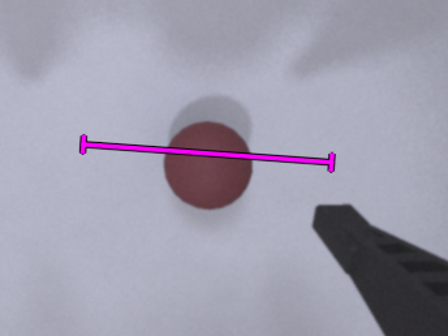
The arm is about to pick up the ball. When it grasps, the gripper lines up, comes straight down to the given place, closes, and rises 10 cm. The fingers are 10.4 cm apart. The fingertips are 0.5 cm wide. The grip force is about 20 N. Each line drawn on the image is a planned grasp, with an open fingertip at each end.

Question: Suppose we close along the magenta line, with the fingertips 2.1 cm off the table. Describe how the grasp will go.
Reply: It's held firmly, and lifts cleanly.
